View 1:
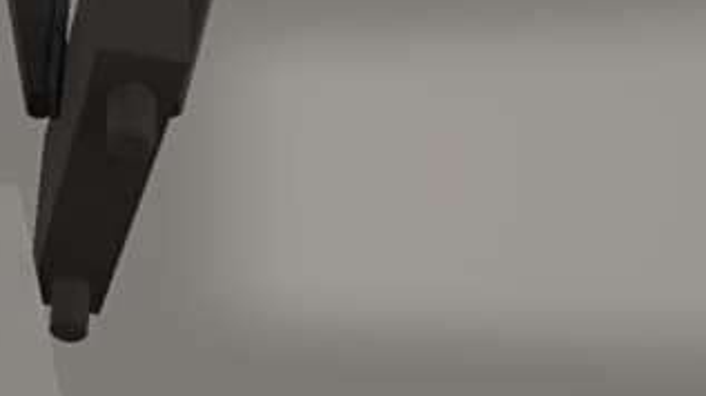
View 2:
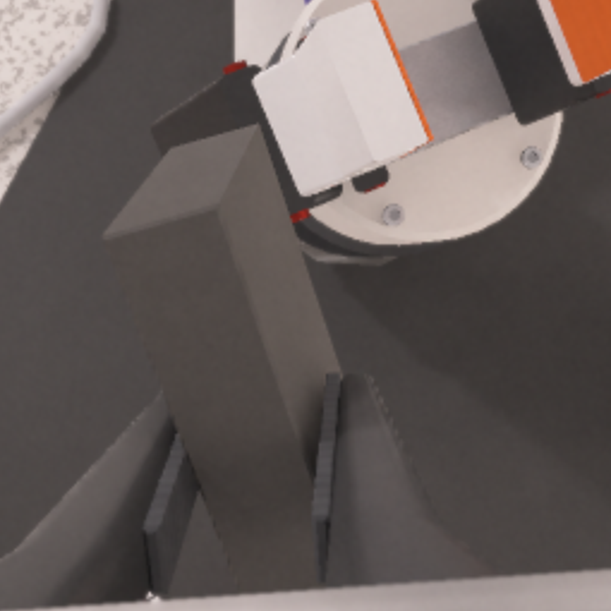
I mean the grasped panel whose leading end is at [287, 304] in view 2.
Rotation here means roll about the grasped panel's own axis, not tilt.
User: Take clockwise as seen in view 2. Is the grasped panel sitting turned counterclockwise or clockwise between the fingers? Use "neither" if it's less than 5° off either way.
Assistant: Counterclockwise
